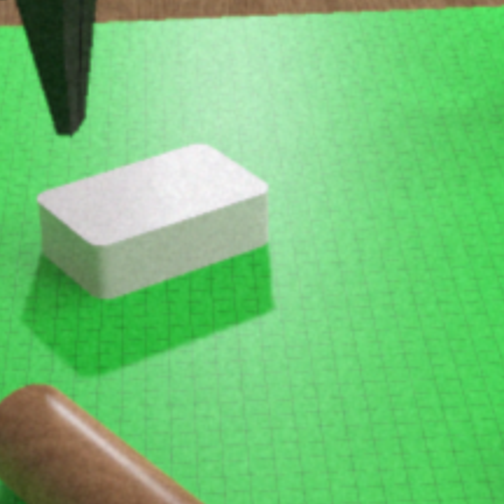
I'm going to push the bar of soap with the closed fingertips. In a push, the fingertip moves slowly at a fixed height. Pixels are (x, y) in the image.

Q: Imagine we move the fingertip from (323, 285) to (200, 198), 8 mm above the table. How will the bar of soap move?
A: It slides, and turns counterclockwise by about 40° (seen from above).
